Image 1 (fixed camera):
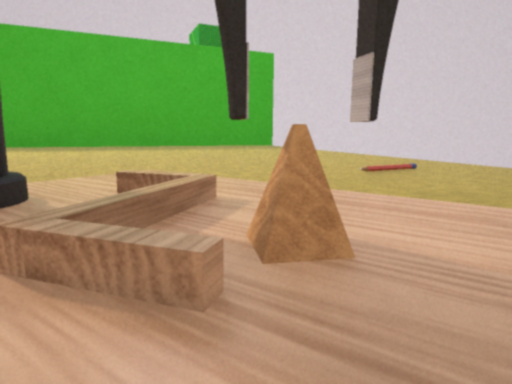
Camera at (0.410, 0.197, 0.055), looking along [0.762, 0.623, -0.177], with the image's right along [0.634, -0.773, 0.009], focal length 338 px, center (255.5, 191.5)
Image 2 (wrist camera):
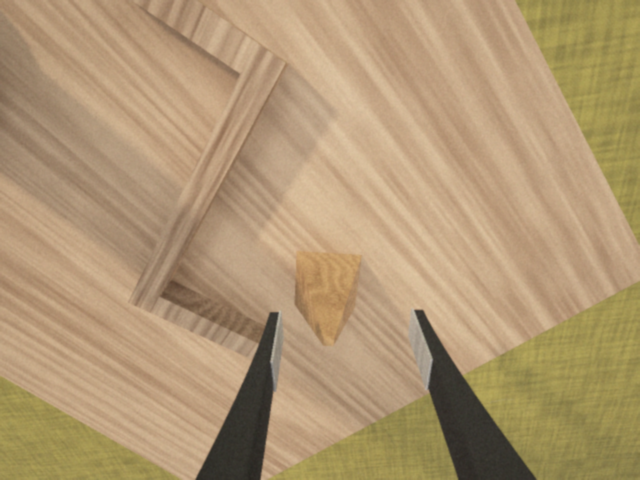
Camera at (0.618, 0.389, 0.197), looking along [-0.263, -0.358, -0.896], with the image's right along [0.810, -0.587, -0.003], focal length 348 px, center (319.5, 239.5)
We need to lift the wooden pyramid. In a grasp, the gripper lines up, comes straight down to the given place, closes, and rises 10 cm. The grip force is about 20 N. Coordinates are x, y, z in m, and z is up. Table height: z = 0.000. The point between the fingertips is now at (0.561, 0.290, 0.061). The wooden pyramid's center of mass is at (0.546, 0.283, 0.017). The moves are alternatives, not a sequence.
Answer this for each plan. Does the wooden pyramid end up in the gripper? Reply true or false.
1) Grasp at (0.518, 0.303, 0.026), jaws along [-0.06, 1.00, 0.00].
false
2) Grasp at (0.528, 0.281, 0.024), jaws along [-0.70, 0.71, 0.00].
true
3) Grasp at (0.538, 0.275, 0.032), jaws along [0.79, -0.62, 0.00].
true
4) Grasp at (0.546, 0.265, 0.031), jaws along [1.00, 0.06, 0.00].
false
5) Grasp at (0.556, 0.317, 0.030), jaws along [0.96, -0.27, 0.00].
false
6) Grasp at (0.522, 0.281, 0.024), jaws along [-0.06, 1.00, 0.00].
false
